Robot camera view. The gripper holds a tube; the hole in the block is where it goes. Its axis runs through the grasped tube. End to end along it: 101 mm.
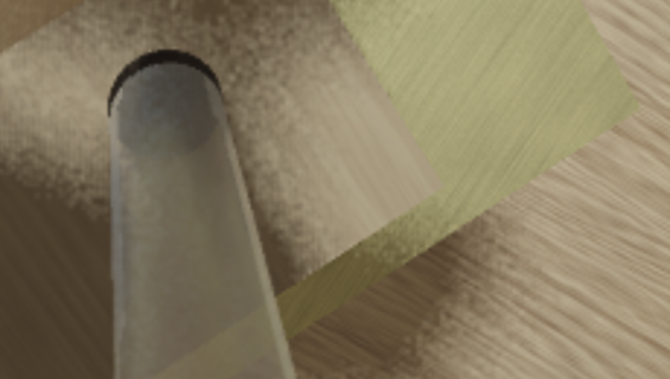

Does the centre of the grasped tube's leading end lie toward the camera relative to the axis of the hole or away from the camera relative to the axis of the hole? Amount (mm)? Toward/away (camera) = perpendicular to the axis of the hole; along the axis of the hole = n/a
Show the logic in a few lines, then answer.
Tip at (166, 114), hole at (165, 104)
Gap along the axis ≈ 3.1 mm
Pushed straight in, it lands at (165, 104)
Its miss has a component of 0.1 px toward the camera
Scale that way ≈ 6.63 px/mm
Offset = 0.1 / 6.63 = 0.0 mm
So: 0.0 mm
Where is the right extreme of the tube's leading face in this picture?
(217, 105)
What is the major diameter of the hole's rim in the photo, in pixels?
117
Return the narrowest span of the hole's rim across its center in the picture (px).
108
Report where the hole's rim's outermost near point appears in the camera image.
(158, 50)
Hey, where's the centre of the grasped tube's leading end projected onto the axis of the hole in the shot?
(167, 114)
